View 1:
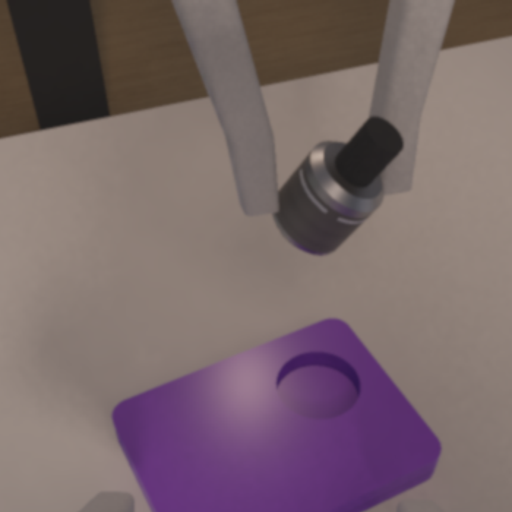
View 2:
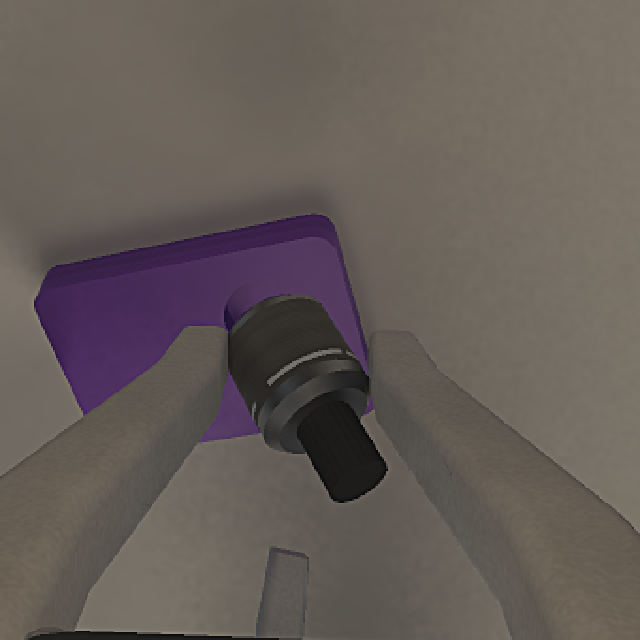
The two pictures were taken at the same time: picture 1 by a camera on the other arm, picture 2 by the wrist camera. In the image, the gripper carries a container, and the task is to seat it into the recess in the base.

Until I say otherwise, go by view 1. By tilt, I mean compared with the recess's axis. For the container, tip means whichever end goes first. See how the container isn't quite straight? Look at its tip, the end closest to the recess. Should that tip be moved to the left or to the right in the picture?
Right
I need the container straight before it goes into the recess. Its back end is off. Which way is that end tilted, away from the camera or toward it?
Toward the camera.
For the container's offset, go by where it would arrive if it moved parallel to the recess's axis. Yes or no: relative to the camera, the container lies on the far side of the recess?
Yes
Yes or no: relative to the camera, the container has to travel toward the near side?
Yes
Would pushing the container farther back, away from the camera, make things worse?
Yes
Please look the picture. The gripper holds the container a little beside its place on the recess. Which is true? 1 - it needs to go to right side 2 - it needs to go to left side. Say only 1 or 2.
1
